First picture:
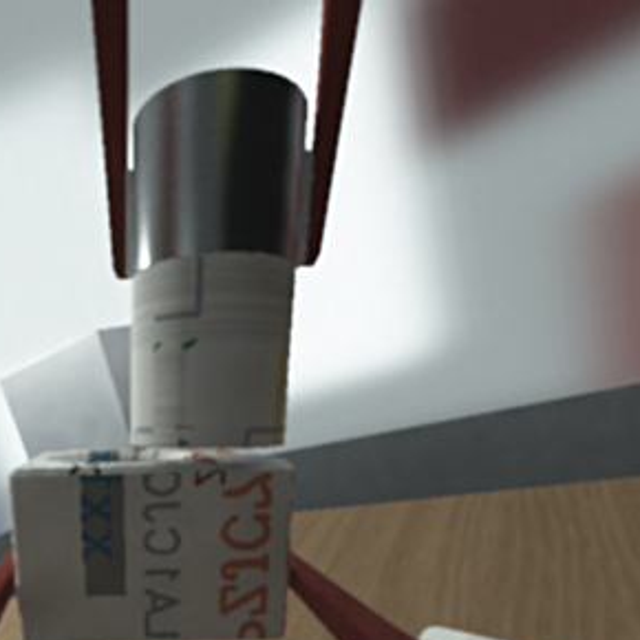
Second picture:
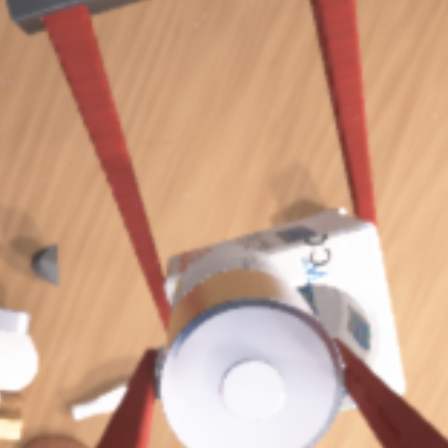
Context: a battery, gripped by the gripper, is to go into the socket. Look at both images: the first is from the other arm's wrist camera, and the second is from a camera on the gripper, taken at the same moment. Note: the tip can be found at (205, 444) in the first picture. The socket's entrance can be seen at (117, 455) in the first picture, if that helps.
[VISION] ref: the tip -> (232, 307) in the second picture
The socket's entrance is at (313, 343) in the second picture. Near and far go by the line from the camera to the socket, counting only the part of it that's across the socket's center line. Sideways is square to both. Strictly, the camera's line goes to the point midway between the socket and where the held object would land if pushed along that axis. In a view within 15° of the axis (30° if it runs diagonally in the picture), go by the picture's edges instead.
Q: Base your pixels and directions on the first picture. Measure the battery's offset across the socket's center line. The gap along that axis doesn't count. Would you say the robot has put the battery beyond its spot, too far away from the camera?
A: No

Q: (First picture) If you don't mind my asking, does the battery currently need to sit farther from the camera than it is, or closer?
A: farther

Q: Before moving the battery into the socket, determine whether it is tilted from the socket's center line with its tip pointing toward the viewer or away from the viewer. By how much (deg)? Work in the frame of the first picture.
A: 0 degrees

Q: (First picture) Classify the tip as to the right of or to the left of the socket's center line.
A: Right

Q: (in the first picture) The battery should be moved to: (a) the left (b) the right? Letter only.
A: a

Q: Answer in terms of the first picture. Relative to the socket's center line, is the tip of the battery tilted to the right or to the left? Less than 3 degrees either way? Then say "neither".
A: neither
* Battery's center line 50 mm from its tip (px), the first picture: (215, 189)
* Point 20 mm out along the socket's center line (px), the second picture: (329, 366)
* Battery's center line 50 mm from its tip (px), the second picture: (247, 368)
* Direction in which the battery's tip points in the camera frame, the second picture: [0.00, -0.31, 0.95]
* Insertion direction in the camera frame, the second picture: [-0.02, -0.31, 0.95]
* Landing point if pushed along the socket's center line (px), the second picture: (231, 304)
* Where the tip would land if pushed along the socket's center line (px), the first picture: (205, 459)
